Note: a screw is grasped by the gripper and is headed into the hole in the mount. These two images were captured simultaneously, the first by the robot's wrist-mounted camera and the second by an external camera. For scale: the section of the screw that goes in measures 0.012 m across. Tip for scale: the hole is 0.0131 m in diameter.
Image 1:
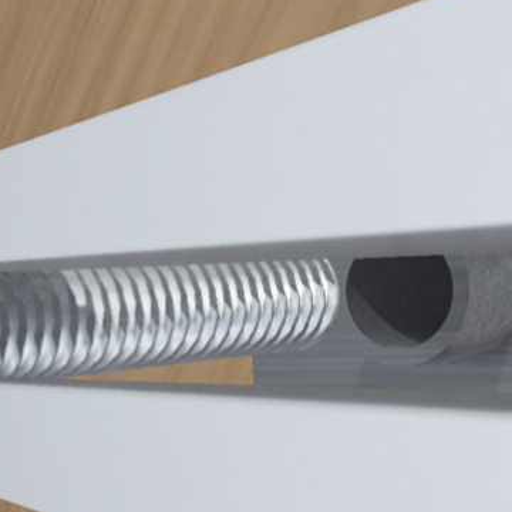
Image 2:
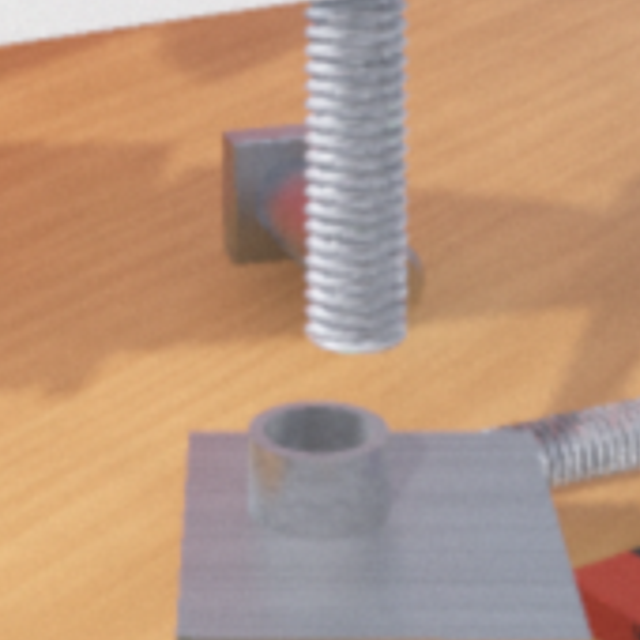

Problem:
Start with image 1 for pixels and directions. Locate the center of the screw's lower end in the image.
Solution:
[295, 295]
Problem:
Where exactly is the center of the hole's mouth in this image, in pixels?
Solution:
[397, 290]
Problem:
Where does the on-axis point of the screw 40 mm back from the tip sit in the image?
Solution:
[24, 318]
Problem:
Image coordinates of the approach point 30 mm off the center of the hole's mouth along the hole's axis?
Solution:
[218, 294]
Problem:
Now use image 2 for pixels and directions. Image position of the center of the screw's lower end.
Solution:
[356, 337]
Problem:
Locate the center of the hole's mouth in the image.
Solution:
[318, 429]
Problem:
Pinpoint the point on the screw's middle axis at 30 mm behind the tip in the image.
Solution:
[356, 91]
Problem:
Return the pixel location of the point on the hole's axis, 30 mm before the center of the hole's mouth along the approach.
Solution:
[316, 191]
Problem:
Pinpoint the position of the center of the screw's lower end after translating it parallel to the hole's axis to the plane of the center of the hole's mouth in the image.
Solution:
[356, 429]
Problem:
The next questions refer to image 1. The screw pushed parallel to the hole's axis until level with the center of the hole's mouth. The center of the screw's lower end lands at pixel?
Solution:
[361, 293]
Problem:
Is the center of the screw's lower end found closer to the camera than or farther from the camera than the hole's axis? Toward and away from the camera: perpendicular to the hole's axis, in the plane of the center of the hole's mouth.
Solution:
farther
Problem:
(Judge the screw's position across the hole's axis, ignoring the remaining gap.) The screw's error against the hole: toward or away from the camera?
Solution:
Away
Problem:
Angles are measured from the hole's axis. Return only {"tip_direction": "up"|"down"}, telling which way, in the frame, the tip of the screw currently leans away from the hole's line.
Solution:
{"tip_direction": "up"}
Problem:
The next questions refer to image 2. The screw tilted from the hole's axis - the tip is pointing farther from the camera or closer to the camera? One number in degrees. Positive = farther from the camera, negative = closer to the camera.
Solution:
-2
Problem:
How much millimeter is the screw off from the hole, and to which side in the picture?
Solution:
4.6 mm to the right
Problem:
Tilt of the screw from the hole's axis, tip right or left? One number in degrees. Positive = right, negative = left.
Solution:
0
